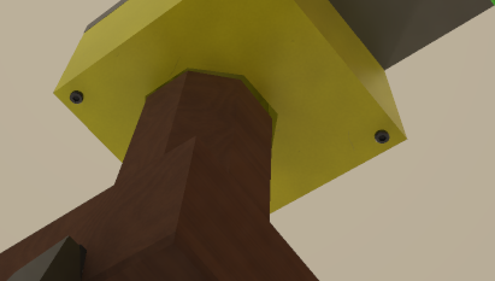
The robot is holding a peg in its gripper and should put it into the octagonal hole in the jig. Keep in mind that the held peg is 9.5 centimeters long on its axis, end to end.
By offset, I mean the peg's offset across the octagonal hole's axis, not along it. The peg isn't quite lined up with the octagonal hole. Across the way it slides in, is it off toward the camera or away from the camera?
toward
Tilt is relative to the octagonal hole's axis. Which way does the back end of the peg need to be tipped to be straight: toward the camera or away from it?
The back end needs to be tipped away from the camera.
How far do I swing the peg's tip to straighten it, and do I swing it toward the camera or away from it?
3°, toward the camera
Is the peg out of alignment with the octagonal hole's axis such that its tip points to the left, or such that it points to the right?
Right
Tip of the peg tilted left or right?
Right
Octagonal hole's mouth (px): [208, 127]
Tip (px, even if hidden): [206, 128]
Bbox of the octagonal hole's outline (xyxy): [142, 68, 276, 182]
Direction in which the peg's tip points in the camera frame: [0.15, -0.35, 0.92]
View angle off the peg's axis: 33 degrees
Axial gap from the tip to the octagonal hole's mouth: 2 mm
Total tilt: 4 degrees
